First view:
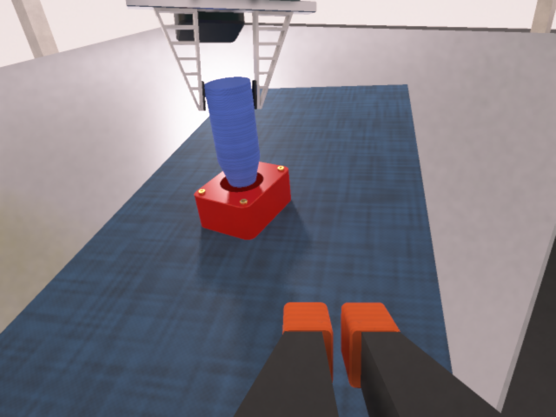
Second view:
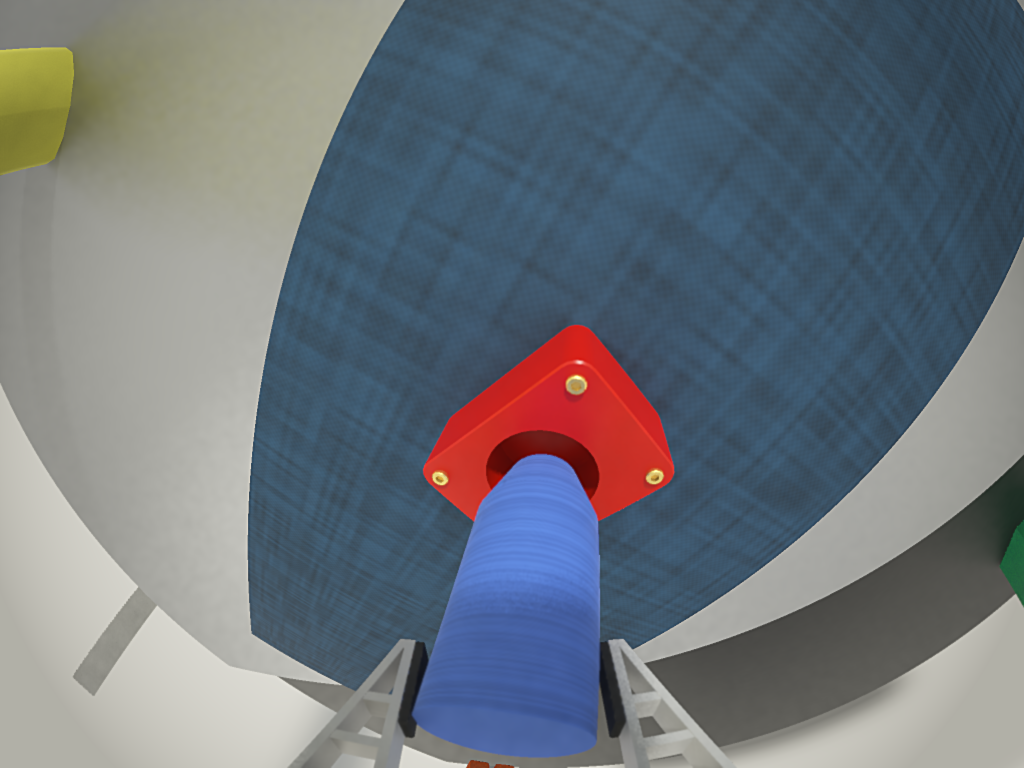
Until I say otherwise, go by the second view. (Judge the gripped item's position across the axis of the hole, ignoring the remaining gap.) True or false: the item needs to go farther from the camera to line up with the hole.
False

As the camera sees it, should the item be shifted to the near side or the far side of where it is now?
the near side

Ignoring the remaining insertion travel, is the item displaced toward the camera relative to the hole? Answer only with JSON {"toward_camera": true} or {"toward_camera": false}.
{"toward_camera": false}

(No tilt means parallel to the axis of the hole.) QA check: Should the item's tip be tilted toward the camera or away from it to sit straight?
The tip should be tilted 2° toward the camera.

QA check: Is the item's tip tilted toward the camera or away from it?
The tip is tilted 2° away from the camera.
